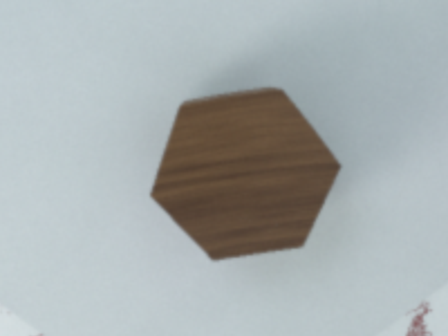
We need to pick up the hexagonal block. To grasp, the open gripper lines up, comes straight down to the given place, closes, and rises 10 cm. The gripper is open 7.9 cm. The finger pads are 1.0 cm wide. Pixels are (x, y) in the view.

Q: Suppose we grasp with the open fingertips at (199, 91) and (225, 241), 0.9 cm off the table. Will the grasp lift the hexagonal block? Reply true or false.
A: true
